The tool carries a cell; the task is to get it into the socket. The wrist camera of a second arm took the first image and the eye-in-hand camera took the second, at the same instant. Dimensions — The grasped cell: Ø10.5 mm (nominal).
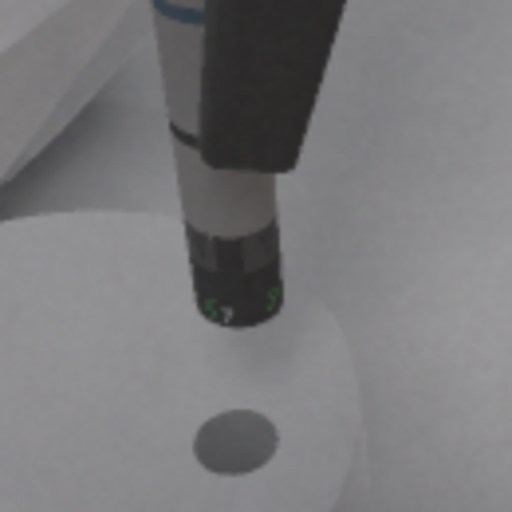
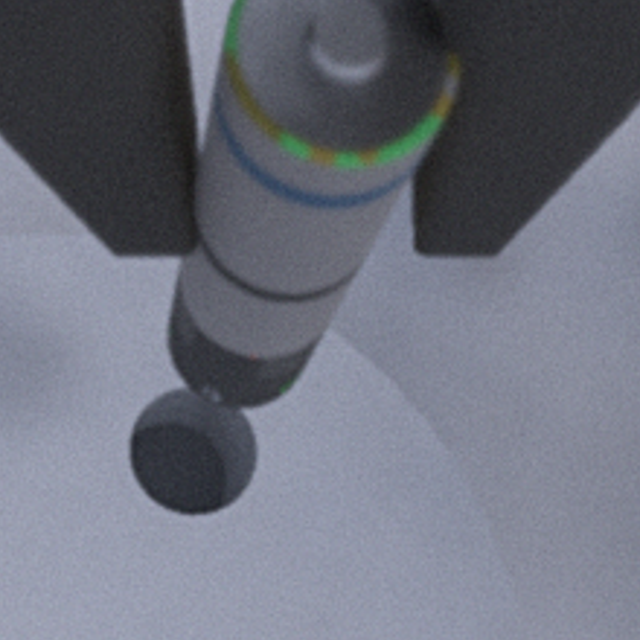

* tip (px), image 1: (240, 301)
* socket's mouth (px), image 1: (236, 441)
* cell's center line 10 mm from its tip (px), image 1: (232, 235)
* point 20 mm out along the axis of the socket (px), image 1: (209, 341)
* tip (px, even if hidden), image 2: (238, 340)
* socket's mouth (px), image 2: (193, 451)
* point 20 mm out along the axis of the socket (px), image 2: (222, 417)
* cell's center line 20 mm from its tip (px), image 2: (273, 243)
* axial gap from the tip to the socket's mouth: 25.9 mm
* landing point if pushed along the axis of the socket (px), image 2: (198, 399)
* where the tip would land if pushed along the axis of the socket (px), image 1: (270, 436)
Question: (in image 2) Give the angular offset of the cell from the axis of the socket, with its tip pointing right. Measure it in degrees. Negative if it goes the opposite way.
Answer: 2
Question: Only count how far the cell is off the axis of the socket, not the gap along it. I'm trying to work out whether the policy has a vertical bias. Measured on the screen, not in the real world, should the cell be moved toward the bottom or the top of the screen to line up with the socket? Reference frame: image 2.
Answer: Bottom
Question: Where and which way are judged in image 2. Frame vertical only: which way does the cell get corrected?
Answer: Toward the bottom
